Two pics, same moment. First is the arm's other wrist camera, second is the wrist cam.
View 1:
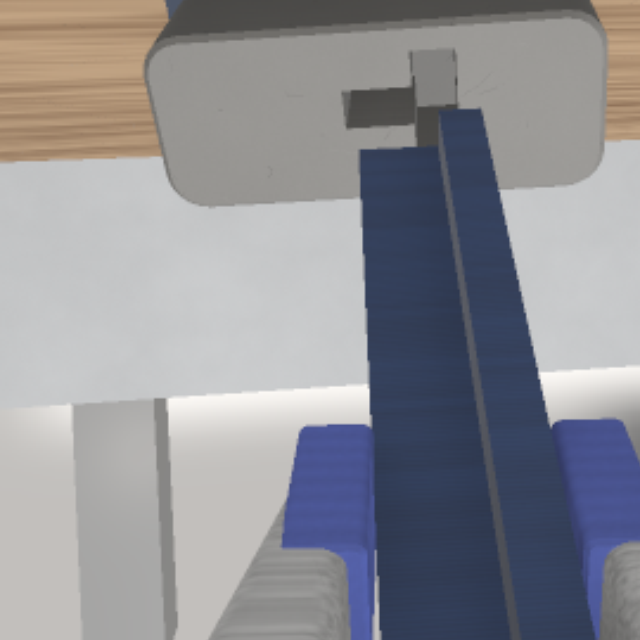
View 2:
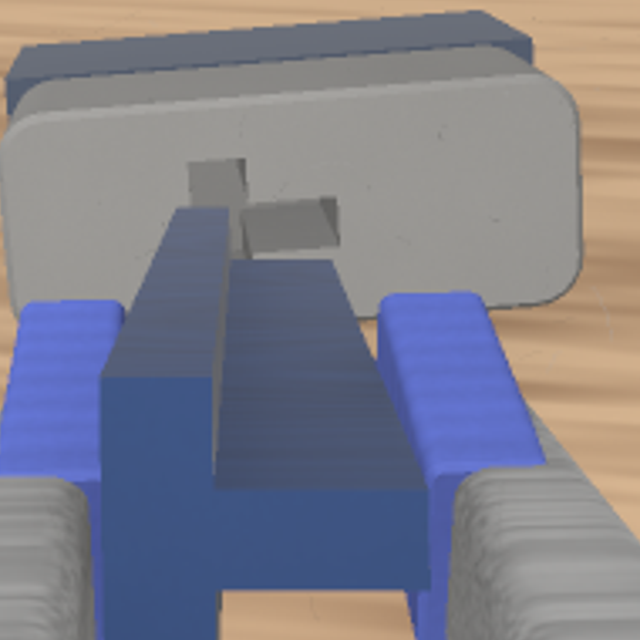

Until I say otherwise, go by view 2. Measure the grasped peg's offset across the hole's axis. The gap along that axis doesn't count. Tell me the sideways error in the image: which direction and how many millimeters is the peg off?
Left, 3 mm
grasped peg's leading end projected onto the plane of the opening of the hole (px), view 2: (241, 230)
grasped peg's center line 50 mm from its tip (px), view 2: (258, 373)

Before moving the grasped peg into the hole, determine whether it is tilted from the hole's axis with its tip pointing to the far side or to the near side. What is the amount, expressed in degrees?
far side, 10°

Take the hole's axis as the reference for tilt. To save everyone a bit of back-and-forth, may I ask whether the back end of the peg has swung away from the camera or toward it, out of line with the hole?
Toward
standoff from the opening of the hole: 23 mm
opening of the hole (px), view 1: (400, 106)
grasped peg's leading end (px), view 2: (254, 283)
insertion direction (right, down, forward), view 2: [-0.03, -0.17, 0.98]
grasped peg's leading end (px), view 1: (419, 161)
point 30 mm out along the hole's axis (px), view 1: (397, 183)
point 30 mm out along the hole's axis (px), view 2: (287, 297)

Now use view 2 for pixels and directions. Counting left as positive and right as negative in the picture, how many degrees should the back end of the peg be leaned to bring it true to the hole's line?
-2°

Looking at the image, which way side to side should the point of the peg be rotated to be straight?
Left
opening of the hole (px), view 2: (265, 227)
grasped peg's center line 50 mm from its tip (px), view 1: (448, 397)
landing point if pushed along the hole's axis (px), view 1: (419, 104)
